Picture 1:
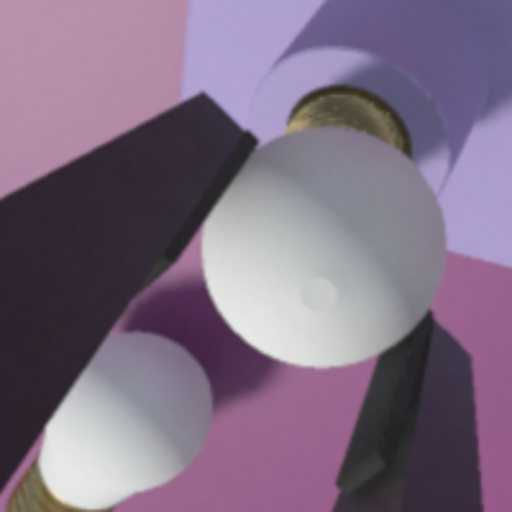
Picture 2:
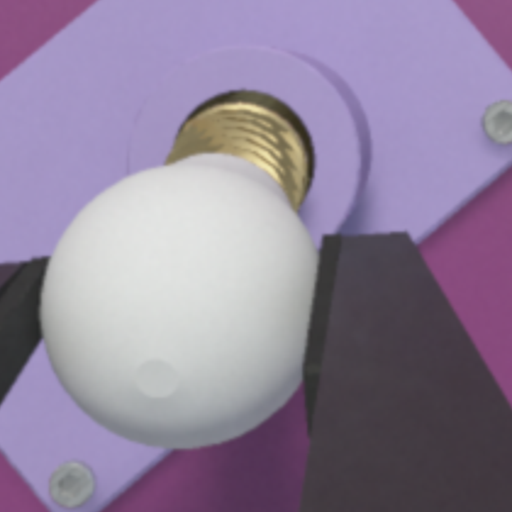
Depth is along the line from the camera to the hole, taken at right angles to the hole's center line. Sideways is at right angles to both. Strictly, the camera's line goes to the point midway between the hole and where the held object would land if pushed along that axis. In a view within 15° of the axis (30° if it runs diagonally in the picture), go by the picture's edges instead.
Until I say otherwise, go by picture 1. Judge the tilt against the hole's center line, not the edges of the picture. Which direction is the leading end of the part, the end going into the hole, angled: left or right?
left

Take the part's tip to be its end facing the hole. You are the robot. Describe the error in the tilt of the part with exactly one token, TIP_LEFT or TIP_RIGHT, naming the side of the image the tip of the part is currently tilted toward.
TIP_LEFT

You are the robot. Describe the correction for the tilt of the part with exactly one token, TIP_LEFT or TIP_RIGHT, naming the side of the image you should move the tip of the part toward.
TIP_RIGHT

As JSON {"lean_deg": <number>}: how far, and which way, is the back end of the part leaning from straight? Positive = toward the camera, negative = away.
{"lean_deg": 18.1}

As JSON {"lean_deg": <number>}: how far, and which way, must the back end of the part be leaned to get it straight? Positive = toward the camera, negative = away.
{"lean_deg": -18.1}

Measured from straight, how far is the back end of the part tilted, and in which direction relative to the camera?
18.1°, toward the camera
